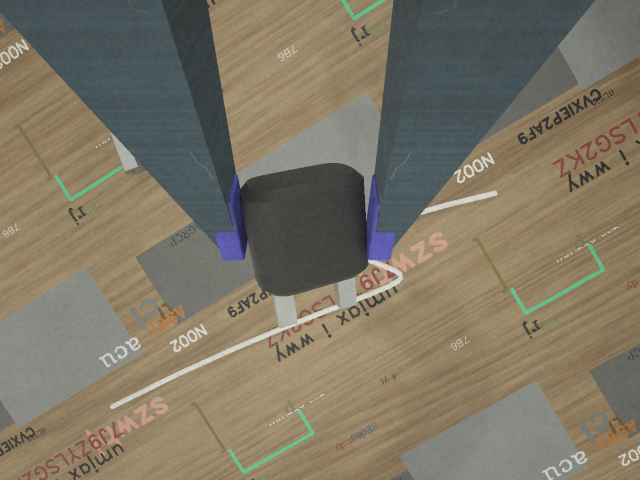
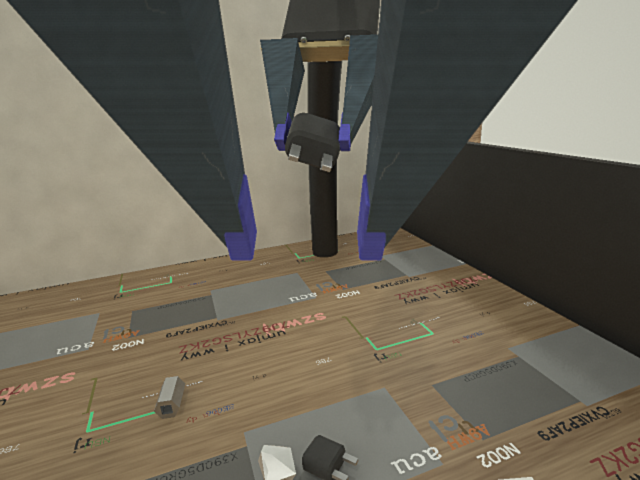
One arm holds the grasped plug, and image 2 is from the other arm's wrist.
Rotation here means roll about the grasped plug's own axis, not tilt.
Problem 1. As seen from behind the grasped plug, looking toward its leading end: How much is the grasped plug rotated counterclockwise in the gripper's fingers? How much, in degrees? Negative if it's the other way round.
21
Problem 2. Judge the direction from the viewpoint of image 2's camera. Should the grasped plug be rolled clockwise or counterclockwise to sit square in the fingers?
Counterclockwise
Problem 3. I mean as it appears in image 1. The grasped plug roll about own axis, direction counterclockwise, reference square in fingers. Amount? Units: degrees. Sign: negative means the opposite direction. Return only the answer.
21
